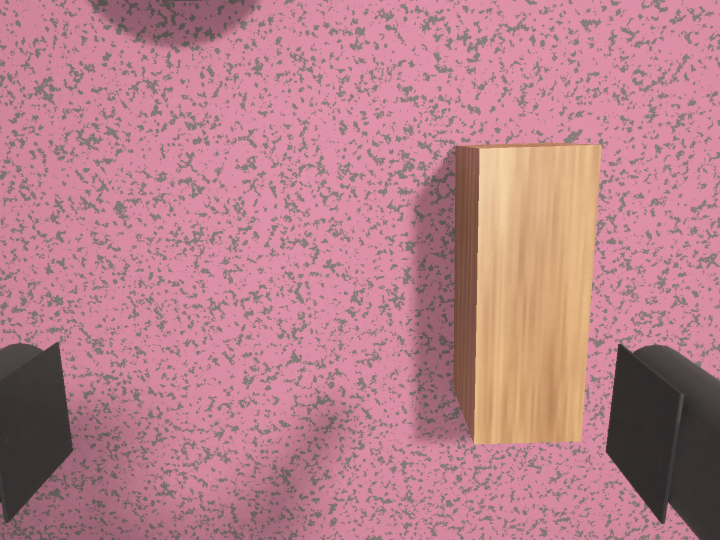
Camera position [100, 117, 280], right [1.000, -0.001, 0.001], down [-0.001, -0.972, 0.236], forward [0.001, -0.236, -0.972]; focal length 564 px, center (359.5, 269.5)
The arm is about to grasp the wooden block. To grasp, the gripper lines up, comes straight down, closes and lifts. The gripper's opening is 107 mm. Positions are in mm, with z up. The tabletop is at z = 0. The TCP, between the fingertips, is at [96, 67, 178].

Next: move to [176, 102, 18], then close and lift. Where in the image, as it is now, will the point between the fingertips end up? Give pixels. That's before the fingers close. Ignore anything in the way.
[526, 167]

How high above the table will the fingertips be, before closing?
18 mm

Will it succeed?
Yes.
